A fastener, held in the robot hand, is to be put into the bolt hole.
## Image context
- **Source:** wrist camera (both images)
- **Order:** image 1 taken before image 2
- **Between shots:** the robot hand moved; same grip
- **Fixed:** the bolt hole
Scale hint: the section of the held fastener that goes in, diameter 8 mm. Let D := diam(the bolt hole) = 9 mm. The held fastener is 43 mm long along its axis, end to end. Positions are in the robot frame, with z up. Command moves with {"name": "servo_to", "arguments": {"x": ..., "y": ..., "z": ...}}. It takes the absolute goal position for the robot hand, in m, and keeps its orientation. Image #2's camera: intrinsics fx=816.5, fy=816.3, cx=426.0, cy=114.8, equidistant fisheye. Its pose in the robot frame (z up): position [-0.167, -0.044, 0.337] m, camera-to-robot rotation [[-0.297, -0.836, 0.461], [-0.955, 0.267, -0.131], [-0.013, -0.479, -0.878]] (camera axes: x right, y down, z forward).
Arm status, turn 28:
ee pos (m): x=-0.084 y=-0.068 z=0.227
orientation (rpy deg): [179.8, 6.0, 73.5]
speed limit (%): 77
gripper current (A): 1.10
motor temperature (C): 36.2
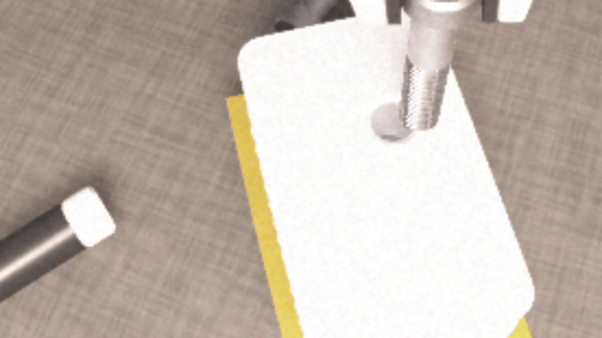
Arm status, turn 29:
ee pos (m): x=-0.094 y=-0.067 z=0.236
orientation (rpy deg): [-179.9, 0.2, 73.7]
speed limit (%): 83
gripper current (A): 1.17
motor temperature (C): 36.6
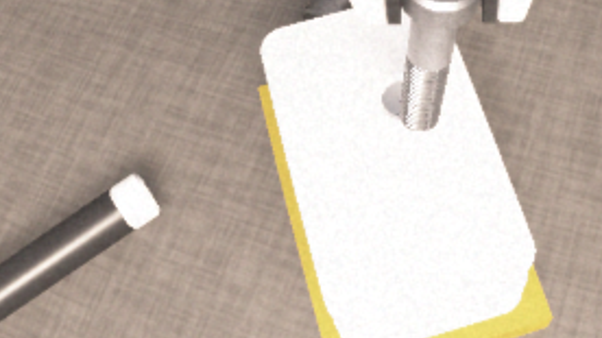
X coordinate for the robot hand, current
-0.094 m

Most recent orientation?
[-179.9, 0.2, 73.7]

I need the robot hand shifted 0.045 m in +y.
{"name": "servo_to", "arguments": {"x": -0.094, "y": -0.022, "z": 0.236}}

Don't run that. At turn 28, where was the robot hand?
x=-0.084 y=-0.068 z=0.227
